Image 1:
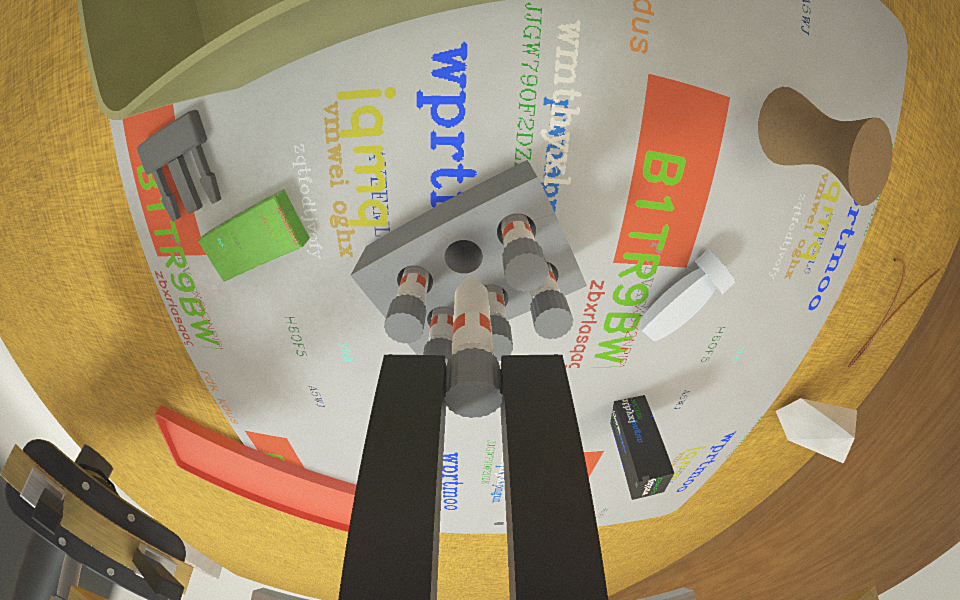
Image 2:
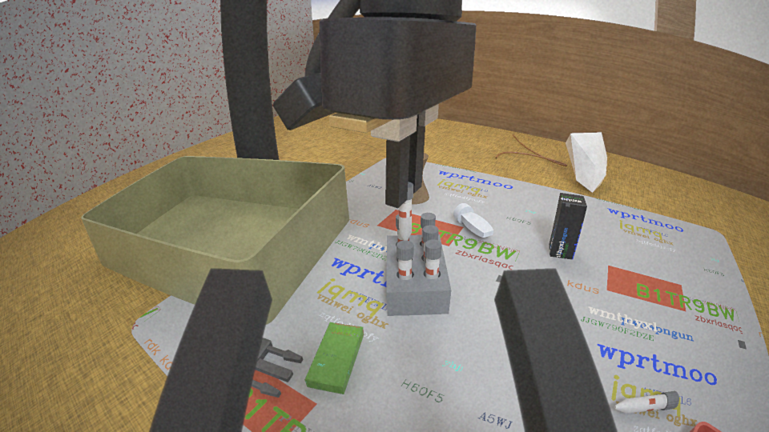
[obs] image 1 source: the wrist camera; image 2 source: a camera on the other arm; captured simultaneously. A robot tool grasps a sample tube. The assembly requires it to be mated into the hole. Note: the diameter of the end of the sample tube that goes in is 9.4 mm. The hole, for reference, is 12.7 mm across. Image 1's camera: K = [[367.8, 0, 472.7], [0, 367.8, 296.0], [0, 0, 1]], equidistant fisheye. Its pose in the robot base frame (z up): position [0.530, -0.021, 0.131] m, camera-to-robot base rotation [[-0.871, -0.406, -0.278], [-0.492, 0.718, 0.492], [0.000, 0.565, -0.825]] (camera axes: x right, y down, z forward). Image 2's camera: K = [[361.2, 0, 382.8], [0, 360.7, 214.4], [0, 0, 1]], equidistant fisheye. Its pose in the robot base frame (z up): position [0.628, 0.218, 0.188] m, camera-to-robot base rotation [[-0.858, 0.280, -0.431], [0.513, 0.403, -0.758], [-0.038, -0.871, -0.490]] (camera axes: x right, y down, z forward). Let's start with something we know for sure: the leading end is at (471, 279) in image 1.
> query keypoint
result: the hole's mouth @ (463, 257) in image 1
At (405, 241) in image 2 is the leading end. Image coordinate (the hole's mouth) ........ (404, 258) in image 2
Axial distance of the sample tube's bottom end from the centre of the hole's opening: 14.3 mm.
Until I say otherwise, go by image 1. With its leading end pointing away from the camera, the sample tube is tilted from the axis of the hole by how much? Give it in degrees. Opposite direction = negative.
+0.8
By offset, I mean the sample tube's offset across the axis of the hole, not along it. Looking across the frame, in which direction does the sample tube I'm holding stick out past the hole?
To the right.
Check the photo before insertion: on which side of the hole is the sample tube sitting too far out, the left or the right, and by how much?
The right, 2.6 mm
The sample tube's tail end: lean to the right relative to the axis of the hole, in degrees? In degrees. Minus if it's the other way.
+0.8
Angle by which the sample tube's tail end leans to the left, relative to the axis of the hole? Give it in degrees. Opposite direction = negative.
-0.8
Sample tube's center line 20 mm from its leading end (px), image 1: (472, 320)
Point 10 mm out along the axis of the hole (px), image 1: (462, 272)
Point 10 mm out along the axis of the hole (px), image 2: (404, 247)
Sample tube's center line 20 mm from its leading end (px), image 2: (405, 218)
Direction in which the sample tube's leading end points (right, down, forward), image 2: [0.04, 0.88, 0.47]
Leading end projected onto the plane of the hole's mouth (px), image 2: (405, 256)
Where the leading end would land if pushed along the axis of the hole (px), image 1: (471, 256)
